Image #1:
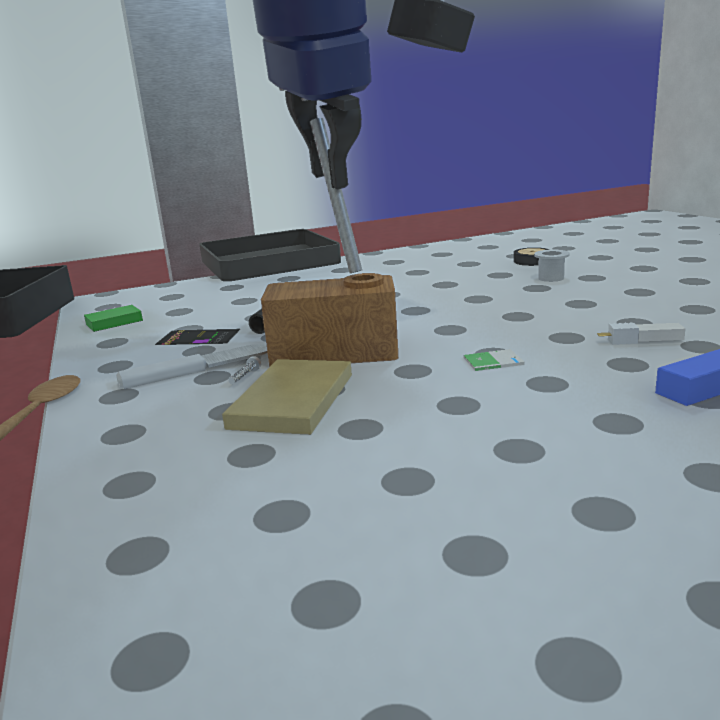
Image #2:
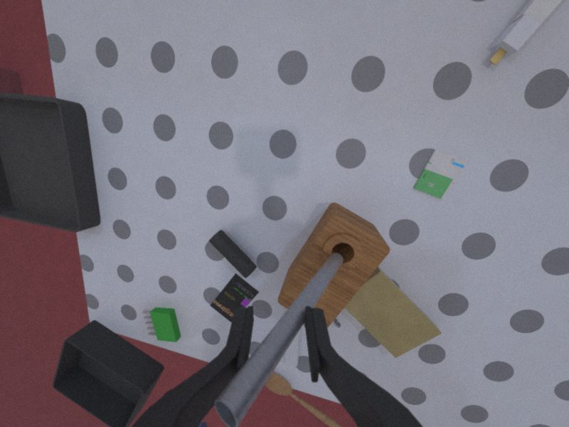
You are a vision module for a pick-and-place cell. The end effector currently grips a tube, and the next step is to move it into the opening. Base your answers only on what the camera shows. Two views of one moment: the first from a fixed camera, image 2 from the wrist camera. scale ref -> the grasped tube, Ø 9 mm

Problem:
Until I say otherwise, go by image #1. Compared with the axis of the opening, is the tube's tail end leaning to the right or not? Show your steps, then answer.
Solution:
Tip at [356, 271]
50 mm back along its center line: [336, 198]
If it were straight, that would be at [350, 195]
The difference has a component of 13.9 px to the left
At about 1.53 px/mm, that's 13.9 / 1.53 = 9.1 mm
Its tail end leans asin(9.1 / 50) = 10° that way, so its tip points to the right
Answer: no

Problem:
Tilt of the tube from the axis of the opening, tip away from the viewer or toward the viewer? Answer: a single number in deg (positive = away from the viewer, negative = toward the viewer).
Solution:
-16

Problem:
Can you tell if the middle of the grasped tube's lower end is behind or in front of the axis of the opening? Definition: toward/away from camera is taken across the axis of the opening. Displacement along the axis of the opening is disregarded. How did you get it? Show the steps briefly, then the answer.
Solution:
Image #1: tip at [356, 271], opening at [363, 277]
Image #2: tip at [336, 259], opening at [342, 253]
Let g be the gap along the axis, d the offset away from image #1's camera, and s the offset to the right in image #1
s ≈ -4.5 mm
In image #1 it looks 4.3 mm out along the axis: 0.97 g + 0.24 d = 4.3
In image #2 it looks -4.6 mm across the axis (right is positive): -0.76 d + 0.65 s = -4.6
Solving: g = 3.9 mm, d = 2.2 mm
Answer: behind
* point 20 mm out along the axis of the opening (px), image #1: [361, 248]
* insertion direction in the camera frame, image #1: [0.07, 0.93, 0.36]
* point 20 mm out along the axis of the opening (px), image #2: [345, 267]
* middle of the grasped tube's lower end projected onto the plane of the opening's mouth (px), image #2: [336, 256]
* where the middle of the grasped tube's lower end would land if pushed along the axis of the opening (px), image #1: [356, 277]
